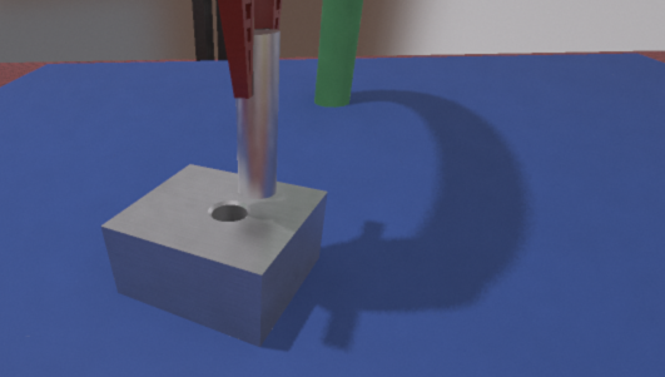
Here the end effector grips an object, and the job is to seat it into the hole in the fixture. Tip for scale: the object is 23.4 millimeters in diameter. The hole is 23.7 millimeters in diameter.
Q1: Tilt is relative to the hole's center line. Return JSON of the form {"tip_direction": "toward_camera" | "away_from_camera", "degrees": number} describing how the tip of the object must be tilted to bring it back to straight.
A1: {"tip_direction": "away_from_camera", "degrees": 2}
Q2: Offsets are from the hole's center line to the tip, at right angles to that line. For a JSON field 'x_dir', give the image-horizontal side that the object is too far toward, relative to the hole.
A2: right
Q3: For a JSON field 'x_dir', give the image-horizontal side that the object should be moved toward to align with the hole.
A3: left
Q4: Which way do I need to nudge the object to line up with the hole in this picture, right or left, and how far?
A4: Left, 17.9 mm
